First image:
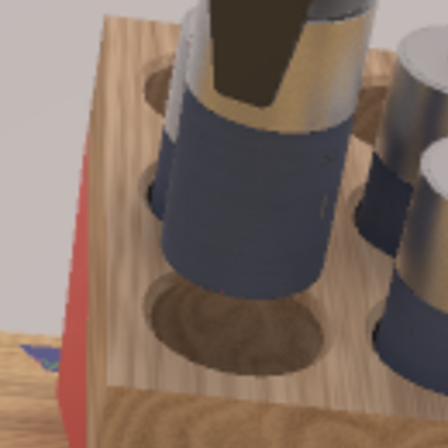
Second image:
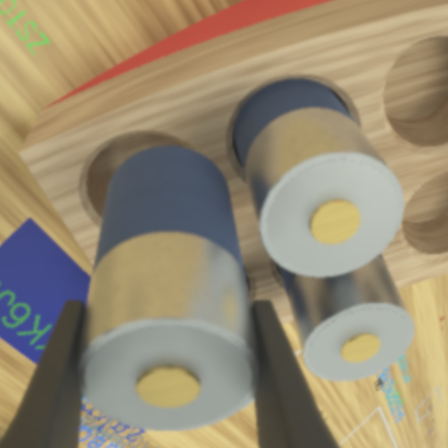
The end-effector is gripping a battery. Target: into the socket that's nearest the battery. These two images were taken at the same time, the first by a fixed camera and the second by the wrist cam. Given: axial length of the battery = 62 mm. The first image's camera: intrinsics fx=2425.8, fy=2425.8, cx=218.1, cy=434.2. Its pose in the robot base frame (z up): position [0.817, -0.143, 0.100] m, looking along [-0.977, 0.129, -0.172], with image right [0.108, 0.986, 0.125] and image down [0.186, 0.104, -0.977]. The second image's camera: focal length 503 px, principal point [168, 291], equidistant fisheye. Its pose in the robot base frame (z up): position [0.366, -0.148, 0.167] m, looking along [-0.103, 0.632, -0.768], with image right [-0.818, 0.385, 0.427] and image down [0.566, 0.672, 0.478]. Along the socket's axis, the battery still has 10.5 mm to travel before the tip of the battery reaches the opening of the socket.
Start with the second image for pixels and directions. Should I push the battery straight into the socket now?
No. Shift the battery 6 mm left and 4 mm away from the camera. Then guide it straight in.
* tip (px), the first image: [242, 253]
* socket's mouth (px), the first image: [239, 318]
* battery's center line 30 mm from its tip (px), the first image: [265, 123]
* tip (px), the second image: [168, 200]
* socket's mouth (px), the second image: [145, 191]
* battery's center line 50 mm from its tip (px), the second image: [168, 338]
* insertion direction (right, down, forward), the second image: [-0.01, -0.68, 0.73]
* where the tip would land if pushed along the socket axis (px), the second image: [168, 180]
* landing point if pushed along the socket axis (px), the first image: [233, 296]
